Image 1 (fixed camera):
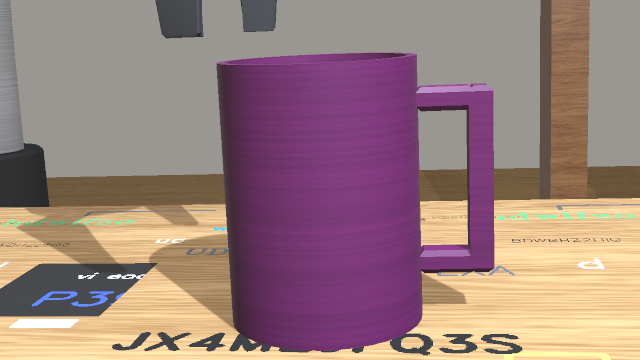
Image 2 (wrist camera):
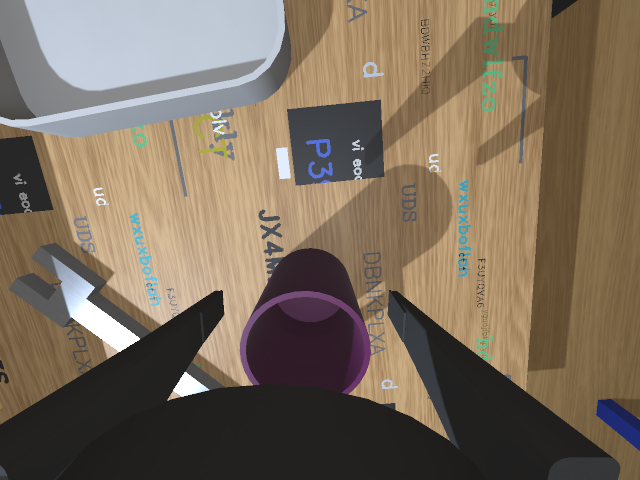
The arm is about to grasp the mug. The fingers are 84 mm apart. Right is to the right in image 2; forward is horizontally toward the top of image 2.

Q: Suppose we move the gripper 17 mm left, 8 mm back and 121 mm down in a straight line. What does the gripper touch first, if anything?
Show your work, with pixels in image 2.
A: Path of the gripper's tip: [306, 302] to [294, 256]
Height above the table: 112 mm to -9 mm
After 85 mm, a finger hits the mug at [364, 326].
Answer: The mug
